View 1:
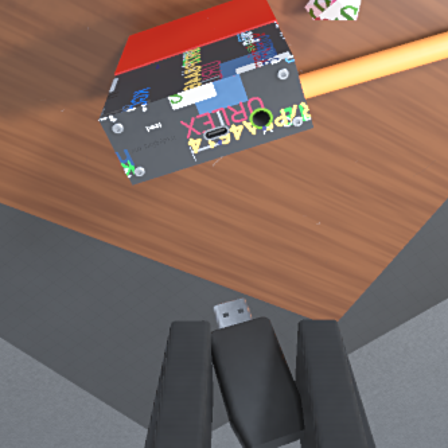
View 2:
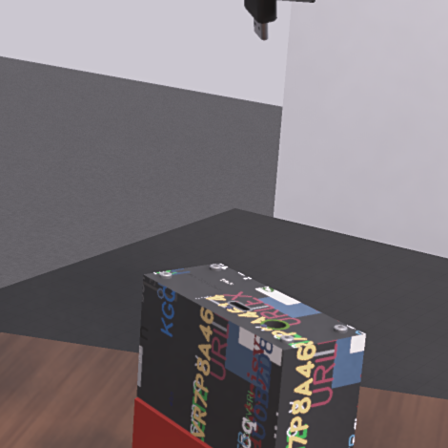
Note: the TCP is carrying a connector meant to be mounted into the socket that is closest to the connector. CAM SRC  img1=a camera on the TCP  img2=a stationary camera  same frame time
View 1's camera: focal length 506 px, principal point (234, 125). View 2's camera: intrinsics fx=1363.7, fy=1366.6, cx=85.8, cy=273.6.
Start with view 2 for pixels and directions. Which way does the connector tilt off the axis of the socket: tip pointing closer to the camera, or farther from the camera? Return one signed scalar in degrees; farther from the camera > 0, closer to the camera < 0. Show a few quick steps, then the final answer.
If it were straight, the connector would be seen about 82° from end-on
It's seen about 65° from end-on
Its tail end leans 82 - 65 = 17° closer to the camera, so its tip points farther from the camera
Answer: 17

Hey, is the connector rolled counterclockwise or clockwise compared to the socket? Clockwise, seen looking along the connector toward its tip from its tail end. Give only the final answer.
Clockwise

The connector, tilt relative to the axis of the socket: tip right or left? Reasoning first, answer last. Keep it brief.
Tip at (261, 35)
10 mm back along its center line: (260, 4)
If it were straight, that would be at (263, 1)
The difference has a component of 3.5 px left
At about 3.36 px/mm, that's 3.5 / 3.36 = 1.0 mm
Its tail end leans asin(1.0 / 10) = 6° that way, so its tip points right
Answer: Right

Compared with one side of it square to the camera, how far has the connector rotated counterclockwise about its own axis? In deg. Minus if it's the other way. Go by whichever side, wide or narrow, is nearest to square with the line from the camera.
19
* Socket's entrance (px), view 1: (216, 132)
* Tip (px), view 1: (229, 303)
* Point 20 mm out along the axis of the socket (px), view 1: (218, 159)
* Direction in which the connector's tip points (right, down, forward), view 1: [-0.30, -0.60, 0.74]
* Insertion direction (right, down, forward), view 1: [-0.07, -0.46, 0.89]
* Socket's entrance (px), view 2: (239, 306)
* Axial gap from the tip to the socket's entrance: 87.0 mm
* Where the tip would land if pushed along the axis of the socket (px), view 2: (240, 306)
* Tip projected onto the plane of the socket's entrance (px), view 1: (216, 132)
